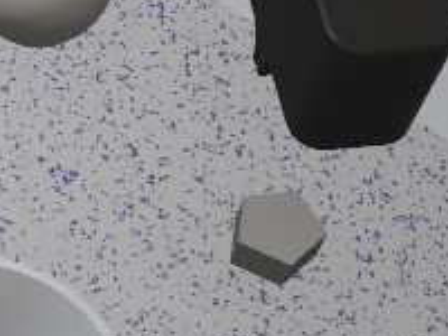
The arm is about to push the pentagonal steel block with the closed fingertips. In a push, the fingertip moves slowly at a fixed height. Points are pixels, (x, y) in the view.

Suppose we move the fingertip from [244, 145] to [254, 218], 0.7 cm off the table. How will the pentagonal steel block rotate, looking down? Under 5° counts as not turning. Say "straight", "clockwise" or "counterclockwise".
counterclockwise
